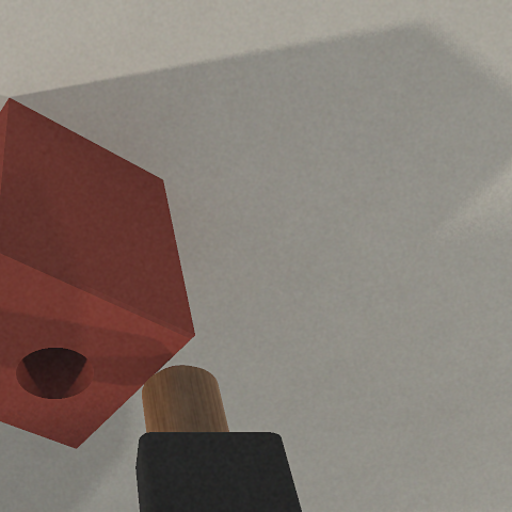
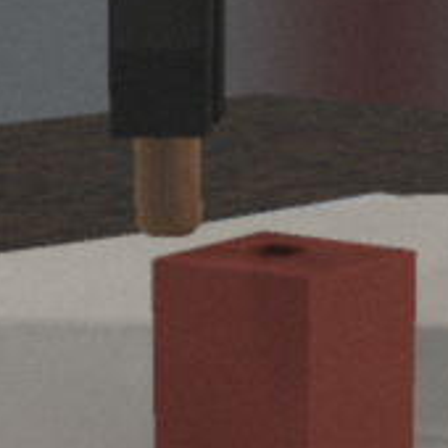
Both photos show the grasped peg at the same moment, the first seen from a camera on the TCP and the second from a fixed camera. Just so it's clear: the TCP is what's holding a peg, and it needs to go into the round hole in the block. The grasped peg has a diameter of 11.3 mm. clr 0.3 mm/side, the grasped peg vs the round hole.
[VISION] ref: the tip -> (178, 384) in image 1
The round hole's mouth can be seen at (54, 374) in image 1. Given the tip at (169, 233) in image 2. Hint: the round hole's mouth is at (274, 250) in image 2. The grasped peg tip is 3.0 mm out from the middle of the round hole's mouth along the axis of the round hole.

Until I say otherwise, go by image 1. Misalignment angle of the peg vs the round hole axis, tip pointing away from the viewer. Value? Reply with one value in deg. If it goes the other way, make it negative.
0
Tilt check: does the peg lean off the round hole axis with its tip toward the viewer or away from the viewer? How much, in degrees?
0 degrees
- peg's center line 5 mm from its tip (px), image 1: (183, 411)
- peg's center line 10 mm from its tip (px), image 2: (168, 177)
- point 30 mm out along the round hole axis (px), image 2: (274, 78)
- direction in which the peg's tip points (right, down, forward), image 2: [0.03, 0.97, 0.23]
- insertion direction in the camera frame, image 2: [0.02, 0.97, 0.24]
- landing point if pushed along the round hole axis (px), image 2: (169, 250)
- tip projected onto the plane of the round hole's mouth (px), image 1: (176, 368)
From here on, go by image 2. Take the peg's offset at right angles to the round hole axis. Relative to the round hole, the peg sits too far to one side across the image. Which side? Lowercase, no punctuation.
left
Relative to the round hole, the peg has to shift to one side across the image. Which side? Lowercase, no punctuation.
right
